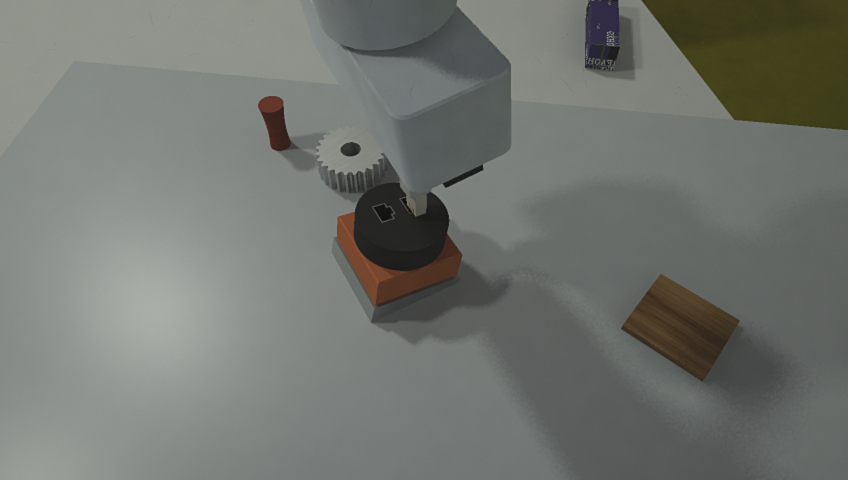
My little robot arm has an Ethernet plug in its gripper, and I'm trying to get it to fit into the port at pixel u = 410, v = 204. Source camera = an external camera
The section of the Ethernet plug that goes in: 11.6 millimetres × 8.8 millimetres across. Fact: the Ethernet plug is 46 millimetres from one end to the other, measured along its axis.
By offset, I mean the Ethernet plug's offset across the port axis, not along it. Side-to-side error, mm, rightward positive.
3.8 mm
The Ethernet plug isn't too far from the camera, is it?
No, it isn't.
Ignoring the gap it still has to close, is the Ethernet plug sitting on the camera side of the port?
Yes
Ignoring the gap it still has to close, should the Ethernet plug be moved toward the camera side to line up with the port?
No
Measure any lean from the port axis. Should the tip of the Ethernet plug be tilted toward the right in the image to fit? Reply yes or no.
no
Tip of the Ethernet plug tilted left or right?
Right
